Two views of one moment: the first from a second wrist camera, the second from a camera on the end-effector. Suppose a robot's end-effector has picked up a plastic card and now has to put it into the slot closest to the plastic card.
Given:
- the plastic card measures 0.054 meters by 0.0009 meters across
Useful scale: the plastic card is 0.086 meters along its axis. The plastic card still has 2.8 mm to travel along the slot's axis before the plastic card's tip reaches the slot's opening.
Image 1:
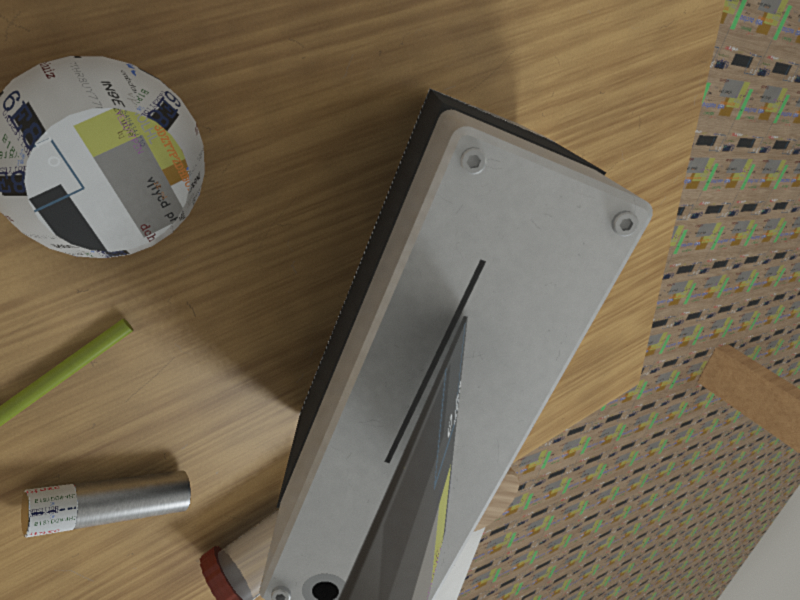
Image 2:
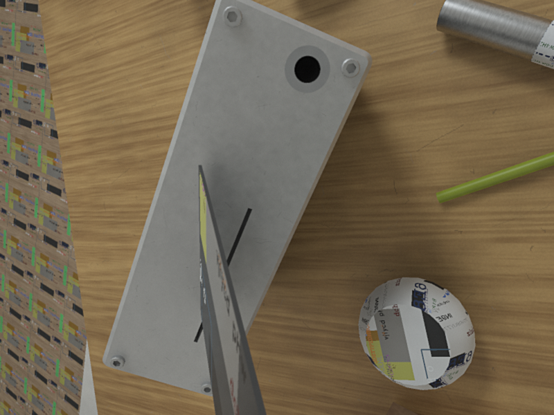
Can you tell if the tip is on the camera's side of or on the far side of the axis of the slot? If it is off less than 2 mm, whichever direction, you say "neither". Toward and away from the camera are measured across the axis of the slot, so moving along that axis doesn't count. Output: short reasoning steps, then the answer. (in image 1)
Image 1: tip at (454, 429), slot at (431, 368)
Image 2: tip at (201, 245), slot at (221, 279)
Let g be the gap along the axis, d the offset away from image 1's camera, and s the offset to the right in image 1
s ≈ 3.0 mm
In image 1 it looks 14.1 mm out along the axis: 0.48 g + 0.88 d - 0.02 s = 14.1
In image 2 it looks -9.1 mm out along the axis: 0.54 g - 0.79 d + 0.31 s = -9.1
Solving: g = 2.8 mm, d = 14.6 mm
=> Far side

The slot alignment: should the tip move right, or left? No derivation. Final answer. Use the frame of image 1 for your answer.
Left

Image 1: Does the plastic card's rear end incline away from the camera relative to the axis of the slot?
No

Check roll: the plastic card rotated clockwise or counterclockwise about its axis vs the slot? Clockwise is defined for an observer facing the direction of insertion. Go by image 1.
Counterclockwise
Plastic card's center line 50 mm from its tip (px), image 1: (406, 581)
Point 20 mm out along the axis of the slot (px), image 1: (438, 418)
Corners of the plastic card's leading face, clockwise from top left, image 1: (463, 321), (467, 322), (445, 525), (442, 525)
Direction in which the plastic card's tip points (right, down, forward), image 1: [0.22, -0.26, 0.94]
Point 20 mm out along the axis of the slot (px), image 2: (213, 317)
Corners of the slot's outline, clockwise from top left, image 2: (247, 210), (251, 212), (198, 340), (194, 339)
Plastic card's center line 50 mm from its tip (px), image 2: (224, 374)
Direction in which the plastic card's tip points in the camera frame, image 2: [-0.25, -0.47, 0.85]
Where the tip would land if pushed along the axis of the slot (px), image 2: (202, 241)
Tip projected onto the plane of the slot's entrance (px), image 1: (452, 422)

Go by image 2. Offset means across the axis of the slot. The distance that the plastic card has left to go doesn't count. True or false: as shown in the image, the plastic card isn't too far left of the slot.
False
